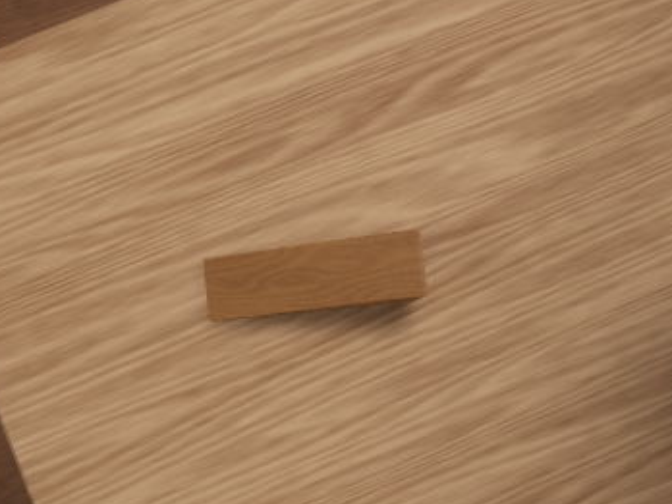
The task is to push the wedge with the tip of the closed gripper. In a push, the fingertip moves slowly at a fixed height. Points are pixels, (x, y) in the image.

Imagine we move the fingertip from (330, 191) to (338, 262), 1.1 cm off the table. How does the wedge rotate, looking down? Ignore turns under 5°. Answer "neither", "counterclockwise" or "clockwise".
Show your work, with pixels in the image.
In the image, it goes mostly down.
The center of mass is at (339, 275).
The push's line passes through the center of mass.
Pushing down, through the center of mass, slides it with almost no turn.
Answer: neither
